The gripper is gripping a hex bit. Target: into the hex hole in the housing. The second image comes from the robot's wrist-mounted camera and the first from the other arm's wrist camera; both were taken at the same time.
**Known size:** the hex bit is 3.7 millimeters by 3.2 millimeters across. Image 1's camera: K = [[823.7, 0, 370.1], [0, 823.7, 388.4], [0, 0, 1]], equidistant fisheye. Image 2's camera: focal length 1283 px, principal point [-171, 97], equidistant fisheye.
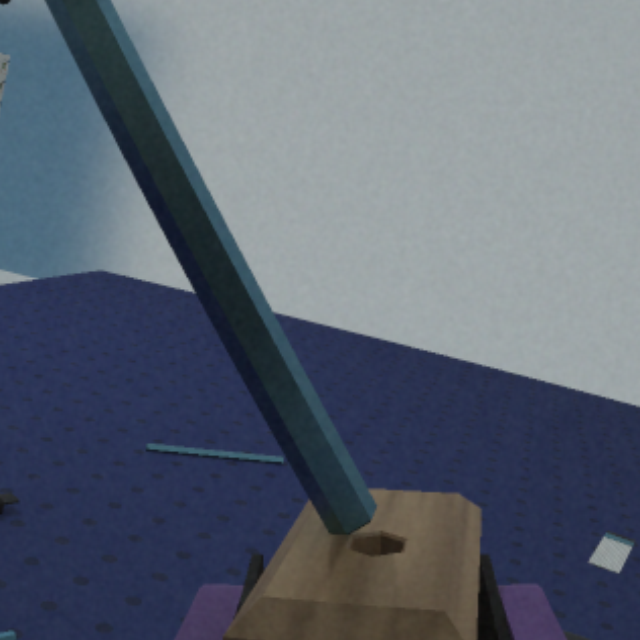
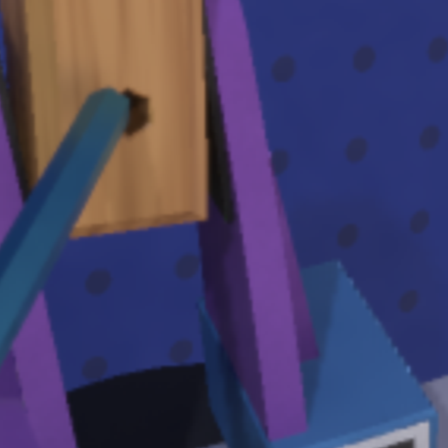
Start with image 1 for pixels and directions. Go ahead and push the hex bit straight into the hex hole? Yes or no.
No. Tilt the hex bit's back end 27.5 degrees right and 3.2 degrees farther from the camera, pivoting on its tip. Twist it 7.1 degrees counterclockwise, as seen from its back end. Shift the hex bit 1.5 mm right and 1.4 mm closer to the camera. Then push it straight in.
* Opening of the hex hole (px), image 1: [376, 543]
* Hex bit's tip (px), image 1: [354, 522]
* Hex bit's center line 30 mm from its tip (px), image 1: [136, 116]
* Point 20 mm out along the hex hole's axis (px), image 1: [382, 234]
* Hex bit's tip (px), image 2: [109, 106]
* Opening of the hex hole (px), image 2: [128, 114]
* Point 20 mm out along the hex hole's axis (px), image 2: [198, 216]
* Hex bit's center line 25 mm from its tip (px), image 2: [9, 287]
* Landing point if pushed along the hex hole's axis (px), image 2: [107, 102]
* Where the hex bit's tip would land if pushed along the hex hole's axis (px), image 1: [354, 534]

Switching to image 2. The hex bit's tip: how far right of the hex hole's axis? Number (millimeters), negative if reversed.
-1.8

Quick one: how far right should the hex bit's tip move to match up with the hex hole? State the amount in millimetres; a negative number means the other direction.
1.8
